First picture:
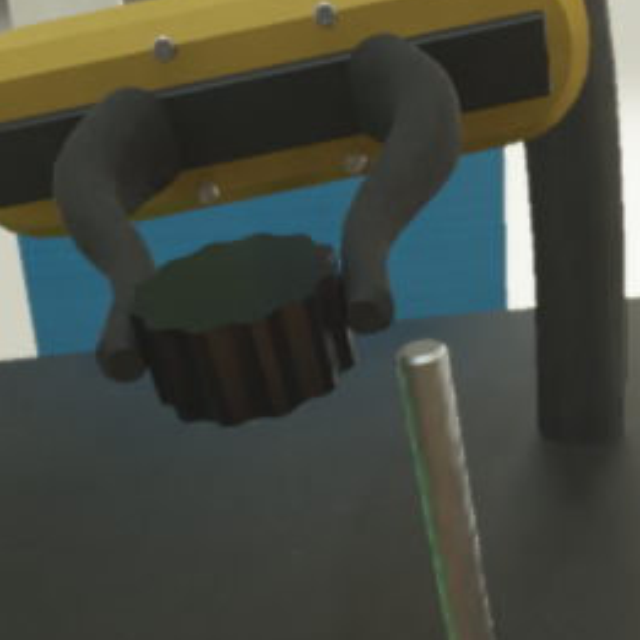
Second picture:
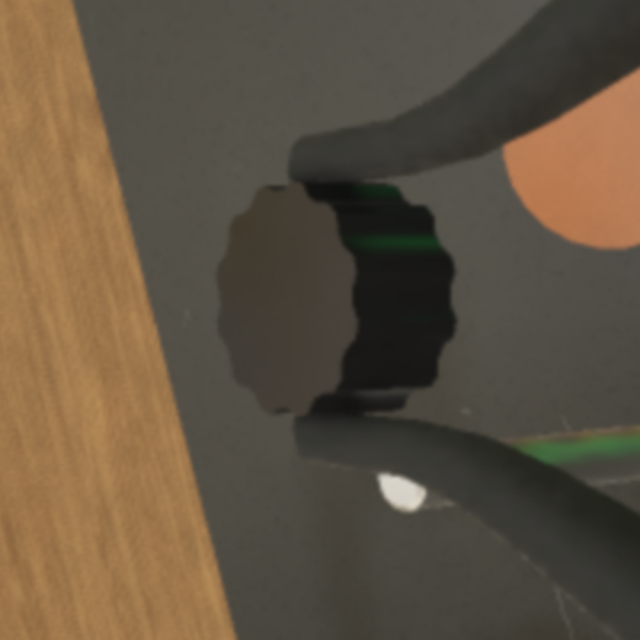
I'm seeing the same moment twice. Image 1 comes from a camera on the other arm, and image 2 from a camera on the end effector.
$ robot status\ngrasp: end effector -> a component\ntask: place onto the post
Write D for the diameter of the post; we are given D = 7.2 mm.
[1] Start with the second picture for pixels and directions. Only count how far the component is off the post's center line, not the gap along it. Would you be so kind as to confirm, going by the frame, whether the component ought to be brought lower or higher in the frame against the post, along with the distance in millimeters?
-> Lower, 22 mm

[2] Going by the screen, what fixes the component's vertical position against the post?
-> Bring it lower

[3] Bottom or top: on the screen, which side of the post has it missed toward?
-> top

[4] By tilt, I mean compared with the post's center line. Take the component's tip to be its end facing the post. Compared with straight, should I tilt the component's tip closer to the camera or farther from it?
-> Farther from the camera.

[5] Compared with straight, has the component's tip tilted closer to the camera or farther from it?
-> Closer to the camera.
